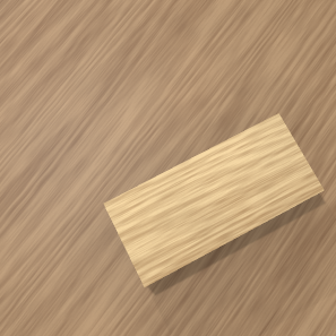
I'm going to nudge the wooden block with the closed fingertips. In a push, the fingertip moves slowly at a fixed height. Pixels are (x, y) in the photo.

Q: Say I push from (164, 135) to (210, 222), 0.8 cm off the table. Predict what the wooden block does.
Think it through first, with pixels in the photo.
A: In the photo, it goes mostly down.
The center of mass is at (211, 198).
The push's line passes left of the center of mass.
Pushing down, left of the center of mass, turns it counterclockwise.
Answer: It slides, and turns counterclockwise by about 35° (seen from above).
